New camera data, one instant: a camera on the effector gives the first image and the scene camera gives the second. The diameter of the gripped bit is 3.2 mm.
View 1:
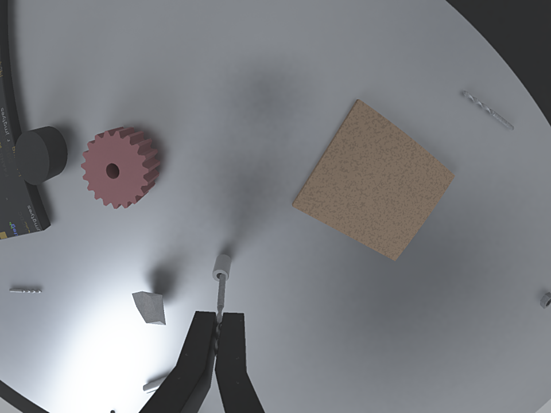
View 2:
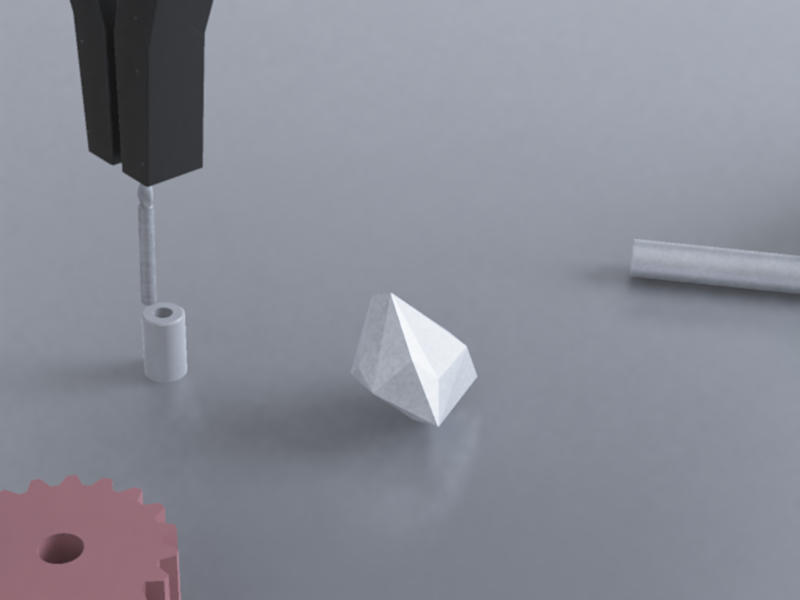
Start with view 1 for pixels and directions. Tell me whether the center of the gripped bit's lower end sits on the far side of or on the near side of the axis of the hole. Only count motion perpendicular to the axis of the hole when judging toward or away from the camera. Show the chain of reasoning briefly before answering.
View 1: leading end at (222, 275), hole at (220, 276)
View 2: leading end at (148, 302), hole at (162, 312)
Let g be the gap along the axis, d the offset away from view 1's camera, and s the offset to the right in view 1
s ≈ 1.3 mm
In view 1 it looks -0.5 mm out along the axis: 0.6 g + 0.8 d - 0.01 s = -0.5
In view 2 it looks -2.9 mm across the axis (right is positive): 0.93 d - 0.36 s = -2.9
Solving: g = 2.7 mm, d = -2.6 mm
Final answer: Near side
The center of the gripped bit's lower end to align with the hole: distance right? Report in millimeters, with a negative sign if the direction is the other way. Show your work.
Leading end at (222, 275), hole at (220, 276)
Gap along the axis ≈ 2.5 mm
Pushed straight in, it lands at (223, 272)
Its miss has a component of 2.4 px right
Scale that way ≈ 1.88 px/mm
Offset = 2.4 / 1.88 = 1.3 mm
Final answer: -1.3
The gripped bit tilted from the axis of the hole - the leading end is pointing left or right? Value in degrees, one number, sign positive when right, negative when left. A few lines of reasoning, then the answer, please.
Leading end at (222, 275)
30 mm back along its center line: (219, 318)
If it were straight, that would be at (215, 315)
The difference has a component of 5.2 px right
At about 2.29 px/mm, that's 5.2 / 2.29 = 2.3 mm
Its tail end leans asin(2.3 / 30) = 4° that way, so its leading end points left
Final answer: -4
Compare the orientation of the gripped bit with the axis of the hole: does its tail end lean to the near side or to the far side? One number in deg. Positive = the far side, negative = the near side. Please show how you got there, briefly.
Leading end at (222, 275)
30 mm back along its center line: (219, 318)
If it were straight, that would be at (215, 315)
The difference has a component of 2.3 px to the far side
At about 1.57 px/mm, that's 2.3 / 1.57 = 1.5 mm
Its tail end leans asin(1.5 / 30) = 3° that way, so its leading end points to the near side
Final answer: 3
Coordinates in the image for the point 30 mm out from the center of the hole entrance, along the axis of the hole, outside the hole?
(212, 314)
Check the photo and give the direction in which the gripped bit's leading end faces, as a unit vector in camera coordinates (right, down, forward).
[-0.10, -0.43, 0.90]
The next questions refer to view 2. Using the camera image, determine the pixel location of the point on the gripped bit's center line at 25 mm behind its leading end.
(145, 194)
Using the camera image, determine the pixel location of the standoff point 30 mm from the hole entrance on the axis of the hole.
(156, 188)
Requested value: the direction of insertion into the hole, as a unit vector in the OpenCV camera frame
[-0.04, 0.85, 0.53]
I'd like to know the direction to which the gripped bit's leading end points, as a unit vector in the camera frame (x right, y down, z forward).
[-0.05, 0.89, 0.45]
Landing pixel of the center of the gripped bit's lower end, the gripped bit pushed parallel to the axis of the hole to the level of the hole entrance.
(149, 312)
